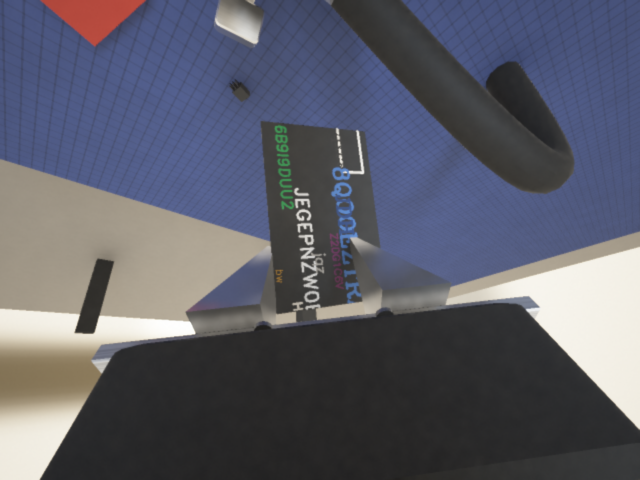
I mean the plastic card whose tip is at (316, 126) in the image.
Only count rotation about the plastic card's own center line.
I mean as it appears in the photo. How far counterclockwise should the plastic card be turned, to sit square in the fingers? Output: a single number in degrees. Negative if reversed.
18
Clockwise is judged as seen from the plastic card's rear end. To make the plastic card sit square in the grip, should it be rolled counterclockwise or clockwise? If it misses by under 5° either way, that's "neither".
counterclockwise
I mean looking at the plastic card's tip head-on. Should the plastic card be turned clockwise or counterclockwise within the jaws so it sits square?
clockwise
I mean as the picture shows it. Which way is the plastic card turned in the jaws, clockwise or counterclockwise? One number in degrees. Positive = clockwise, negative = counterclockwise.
18
